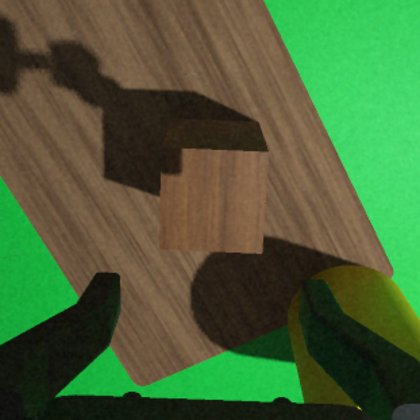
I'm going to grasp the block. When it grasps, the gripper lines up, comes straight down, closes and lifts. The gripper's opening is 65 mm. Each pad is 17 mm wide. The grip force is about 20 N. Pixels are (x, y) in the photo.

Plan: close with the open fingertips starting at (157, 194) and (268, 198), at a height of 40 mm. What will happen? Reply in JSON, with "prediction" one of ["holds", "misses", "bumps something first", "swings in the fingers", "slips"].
{"prediction": "holds"}
